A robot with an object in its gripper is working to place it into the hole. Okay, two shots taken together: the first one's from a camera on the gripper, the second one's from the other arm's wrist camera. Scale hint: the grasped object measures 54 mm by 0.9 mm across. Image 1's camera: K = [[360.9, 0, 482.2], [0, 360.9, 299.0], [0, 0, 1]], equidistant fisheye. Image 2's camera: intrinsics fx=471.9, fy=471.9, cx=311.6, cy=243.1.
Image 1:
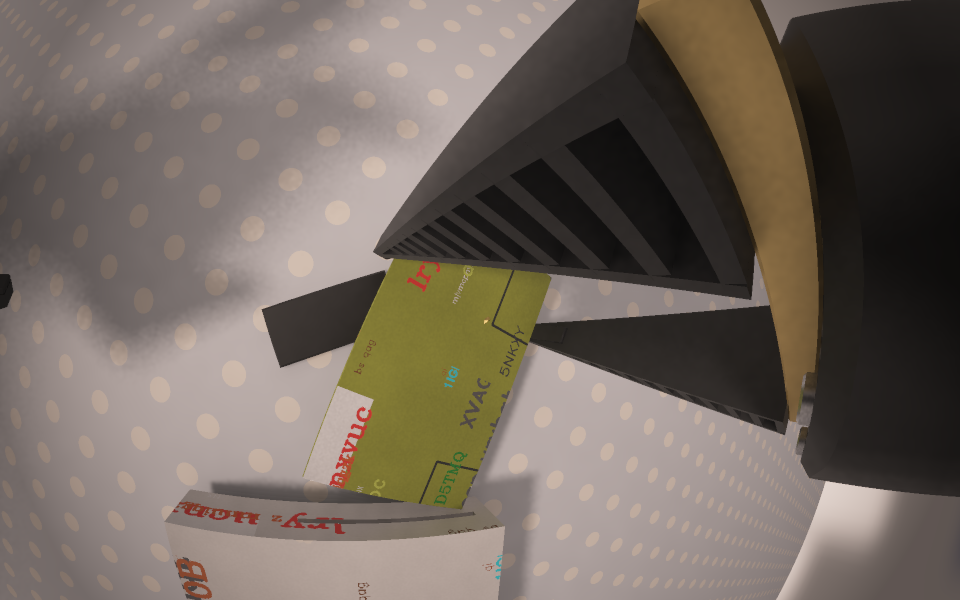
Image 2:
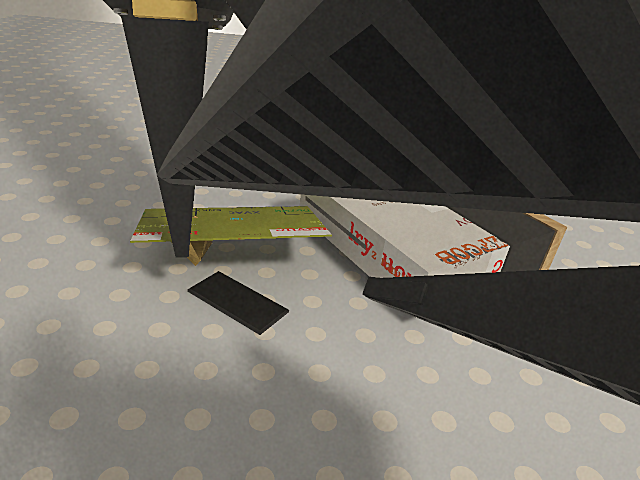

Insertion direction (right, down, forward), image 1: [-0.06, 0.99, -0.11]
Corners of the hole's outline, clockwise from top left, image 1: (298, 518), (473, 511), (476, 515), (297, 522)
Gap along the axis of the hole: 9.2 mm
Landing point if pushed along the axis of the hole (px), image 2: (333, 216)
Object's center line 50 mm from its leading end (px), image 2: (217, 222)
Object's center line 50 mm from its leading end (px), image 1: (453, 342)
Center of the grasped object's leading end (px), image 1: (390, 498)
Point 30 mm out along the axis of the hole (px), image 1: (389, 429)
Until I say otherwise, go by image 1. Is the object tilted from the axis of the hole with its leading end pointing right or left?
Left
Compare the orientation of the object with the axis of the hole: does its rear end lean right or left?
Right
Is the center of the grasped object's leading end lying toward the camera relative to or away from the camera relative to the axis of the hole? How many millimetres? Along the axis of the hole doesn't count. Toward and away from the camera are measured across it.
Toward, 2.6 mm
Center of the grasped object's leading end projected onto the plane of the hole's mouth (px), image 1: (390, 524)
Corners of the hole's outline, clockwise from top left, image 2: (305, 195), (366, 245), (365, 249), (305, 199)
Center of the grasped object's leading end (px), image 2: (318, 219)
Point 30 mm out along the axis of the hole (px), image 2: (282, 232)
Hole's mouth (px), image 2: (333, 220)
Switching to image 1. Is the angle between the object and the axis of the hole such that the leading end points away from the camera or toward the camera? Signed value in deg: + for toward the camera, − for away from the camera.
+4
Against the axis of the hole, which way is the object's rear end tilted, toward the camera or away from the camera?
Away
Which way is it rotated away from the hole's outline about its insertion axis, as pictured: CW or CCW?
CCW
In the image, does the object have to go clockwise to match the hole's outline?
Yes.
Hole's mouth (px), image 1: (389, 520)
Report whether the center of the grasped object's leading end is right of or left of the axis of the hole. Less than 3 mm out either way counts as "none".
none
